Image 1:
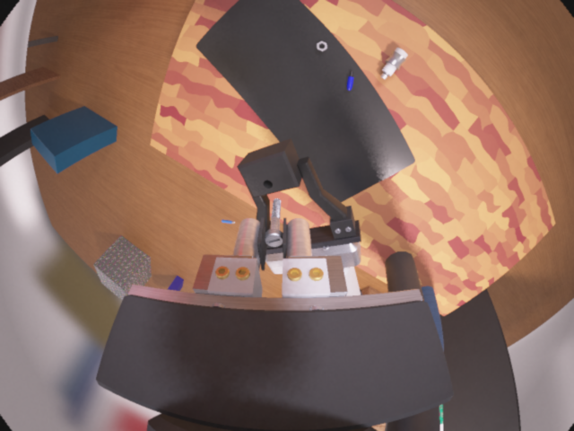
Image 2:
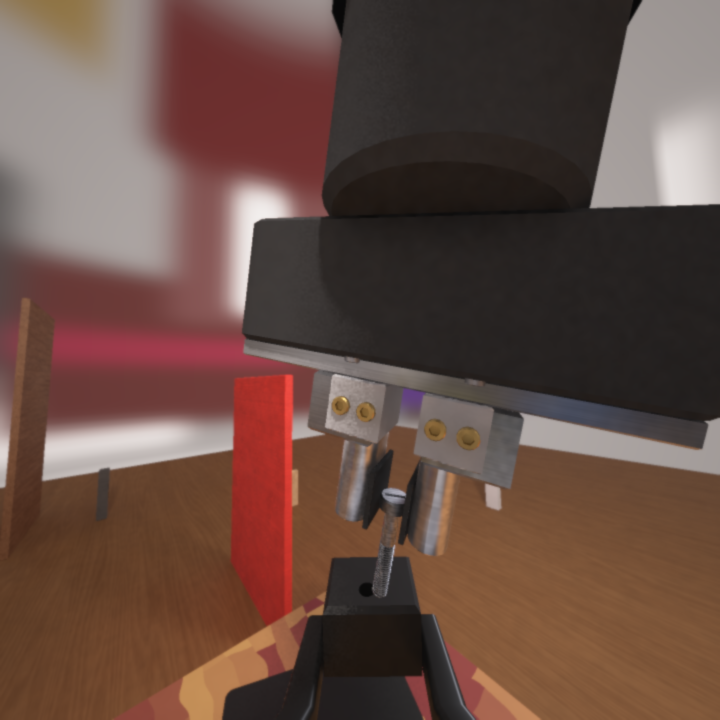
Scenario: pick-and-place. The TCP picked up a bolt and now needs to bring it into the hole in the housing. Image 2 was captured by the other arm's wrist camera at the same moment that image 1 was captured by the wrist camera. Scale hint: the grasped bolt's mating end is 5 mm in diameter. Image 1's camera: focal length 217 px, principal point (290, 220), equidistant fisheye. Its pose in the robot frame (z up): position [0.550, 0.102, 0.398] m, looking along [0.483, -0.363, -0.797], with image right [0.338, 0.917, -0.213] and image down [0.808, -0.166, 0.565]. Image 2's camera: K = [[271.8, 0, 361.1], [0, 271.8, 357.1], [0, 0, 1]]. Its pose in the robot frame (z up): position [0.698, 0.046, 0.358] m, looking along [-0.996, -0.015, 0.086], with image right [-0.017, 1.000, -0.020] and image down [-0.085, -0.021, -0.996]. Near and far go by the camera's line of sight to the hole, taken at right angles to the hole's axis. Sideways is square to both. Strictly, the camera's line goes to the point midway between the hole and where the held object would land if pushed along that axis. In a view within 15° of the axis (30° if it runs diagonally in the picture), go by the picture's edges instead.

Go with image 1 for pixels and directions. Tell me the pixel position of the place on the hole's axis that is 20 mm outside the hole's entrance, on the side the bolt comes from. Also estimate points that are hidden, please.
(258, 203)

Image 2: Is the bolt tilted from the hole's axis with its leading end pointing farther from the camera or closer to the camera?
farther

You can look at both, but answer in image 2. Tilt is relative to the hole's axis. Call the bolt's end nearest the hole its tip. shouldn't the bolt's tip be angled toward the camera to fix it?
yes

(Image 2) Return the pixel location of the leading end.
(379, 591)

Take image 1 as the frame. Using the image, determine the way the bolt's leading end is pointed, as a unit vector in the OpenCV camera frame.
[0.00, -0.65, 0.76]

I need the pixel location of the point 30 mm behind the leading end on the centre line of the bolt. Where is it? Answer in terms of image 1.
(274, 236)

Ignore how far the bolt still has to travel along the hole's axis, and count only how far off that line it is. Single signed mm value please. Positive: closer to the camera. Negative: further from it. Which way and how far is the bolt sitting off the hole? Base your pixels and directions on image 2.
9.1

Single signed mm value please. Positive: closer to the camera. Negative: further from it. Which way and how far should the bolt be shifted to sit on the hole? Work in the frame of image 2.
-9.1

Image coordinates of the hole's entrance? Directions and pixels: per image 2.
(367, 589)

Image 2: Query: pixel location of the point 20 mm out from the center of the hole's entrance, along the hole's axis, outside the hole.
(365, 535)

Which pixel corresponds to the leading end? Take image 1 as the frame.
(277, 201)

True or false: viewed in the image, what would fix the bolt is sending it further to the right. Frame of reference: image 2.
False

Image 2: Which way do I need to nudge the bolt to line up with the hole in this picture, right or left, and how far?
Left, 4.4 mm

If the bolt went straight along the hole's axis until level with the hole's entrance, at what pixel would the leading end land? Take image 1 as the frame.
(279, 194)

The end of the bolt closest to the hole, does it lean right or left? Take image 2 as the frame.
It leans left.

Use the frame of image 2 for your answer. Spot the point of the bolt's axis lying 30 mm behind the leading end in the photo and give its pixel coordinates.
(393, 506)

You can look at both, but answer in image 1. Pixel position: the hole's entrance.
(267, 184)

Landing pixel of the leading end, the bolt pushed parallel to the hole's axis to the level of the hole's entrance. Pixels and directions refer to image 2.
(380, 613)

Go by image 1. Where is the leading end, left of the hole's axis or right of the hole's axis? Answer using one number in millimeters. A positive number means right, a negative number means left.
9.4
